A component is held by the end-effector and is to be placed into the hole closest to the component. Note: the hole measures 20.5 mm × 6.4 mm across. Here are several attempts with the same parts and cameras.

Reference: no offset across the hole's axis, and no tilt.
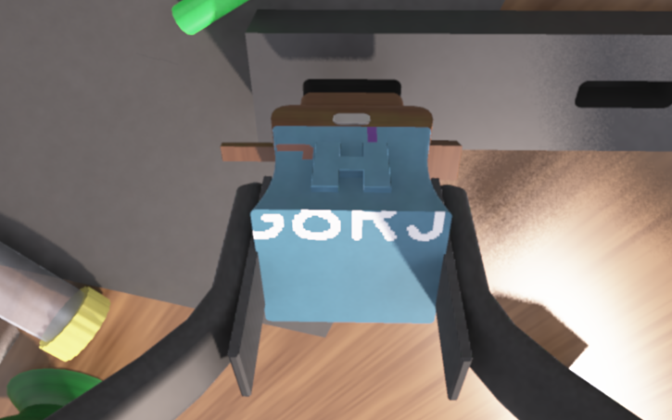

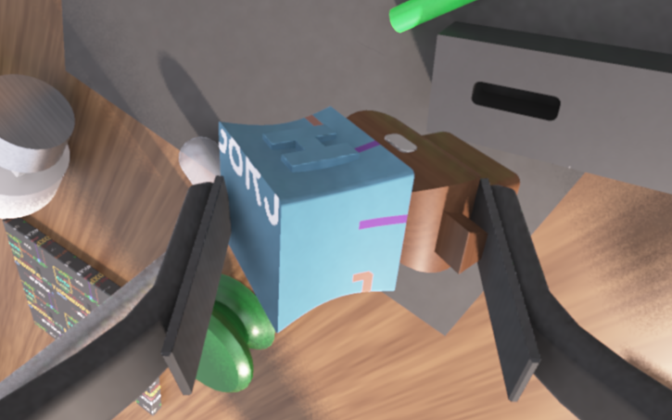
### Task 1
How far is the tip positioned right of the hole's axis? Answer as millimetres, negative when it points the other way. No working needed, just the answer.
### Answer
0.2

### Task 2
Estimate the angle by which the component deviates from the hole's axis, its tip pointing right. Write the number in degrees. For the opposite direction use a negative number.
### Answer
32

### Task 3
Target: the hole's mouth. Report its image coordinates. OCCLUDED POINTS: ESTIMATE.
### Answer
(514, 100)

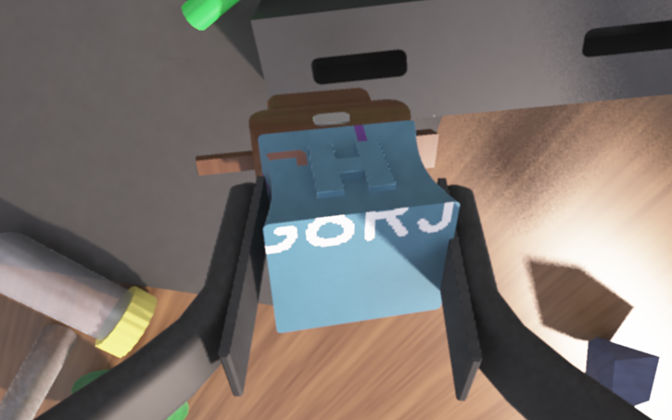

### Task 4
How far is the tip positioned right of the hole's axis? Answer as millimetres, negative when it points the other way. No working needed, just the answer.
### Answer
-8.0

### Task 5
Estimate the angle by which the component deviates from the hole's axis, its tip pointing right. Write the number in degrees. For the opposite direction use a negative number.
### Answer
-11

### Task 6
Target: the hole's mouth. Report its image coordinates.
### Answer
(359, 67)

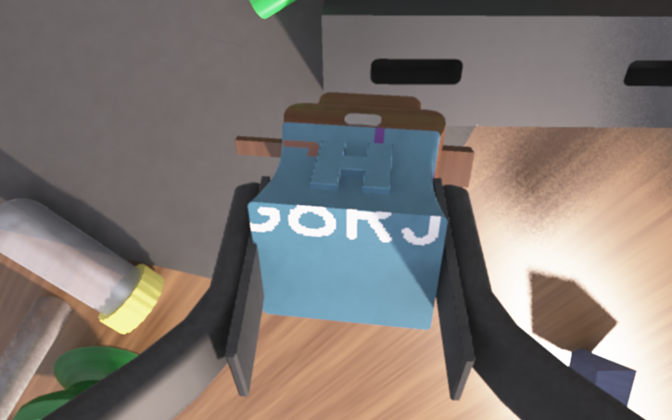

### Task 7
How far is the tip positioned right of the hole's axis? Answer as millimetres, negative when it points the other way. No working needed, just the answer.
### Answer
-10.6

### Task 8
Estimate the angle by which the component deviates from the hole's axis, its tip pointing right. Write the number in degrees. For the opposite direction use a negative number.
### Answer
6

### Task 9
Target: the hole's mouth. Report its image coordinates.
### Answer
(416, 72)
